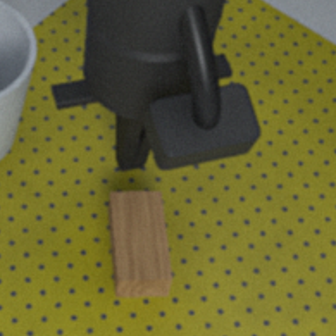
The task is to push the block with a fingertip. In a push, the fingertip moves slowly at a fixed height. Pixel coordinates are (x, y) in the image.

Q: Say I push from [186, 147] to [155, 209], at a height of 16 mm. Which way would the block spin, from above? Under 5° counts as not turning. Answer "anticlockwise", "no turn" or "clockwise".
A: no turn
